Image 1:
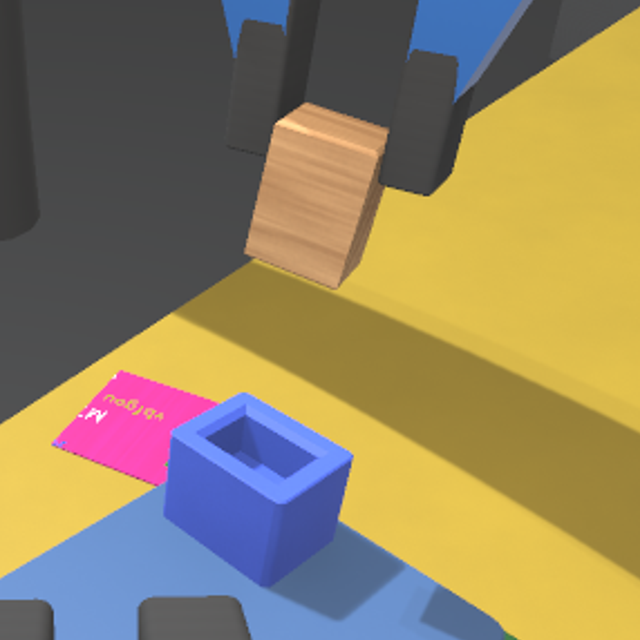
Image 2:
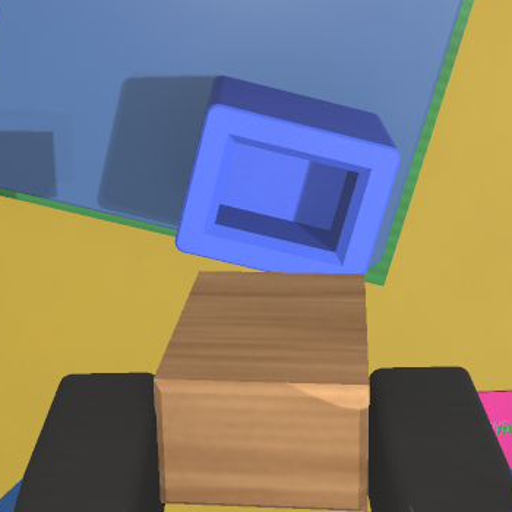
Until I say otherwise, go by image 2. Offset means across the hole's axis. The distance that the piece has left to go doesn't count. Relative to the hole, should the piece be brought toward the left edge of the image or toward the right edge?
It should be brought toward the right edge.
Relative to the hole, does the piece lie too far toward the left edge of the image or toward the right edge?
It lies too far toward the left edge.
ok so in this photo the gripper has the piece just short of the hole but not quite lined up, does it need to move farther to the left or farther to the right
farther to the right
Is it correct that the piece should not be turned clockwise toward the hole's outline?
No
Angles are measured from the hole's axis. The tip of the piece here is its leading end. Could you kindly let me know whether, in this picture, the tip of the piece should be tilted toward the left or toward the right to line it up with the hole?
The tip should be tilted toward the left.
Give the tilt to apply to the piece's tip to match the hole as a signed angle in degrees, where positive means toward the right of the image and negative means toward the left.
-6°
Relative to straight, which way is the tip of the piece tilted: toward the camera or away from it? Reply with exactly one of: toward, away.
away
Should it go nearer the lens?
No
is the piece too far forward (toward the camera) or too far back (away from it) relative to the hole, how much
too far forward, 0.7 mm
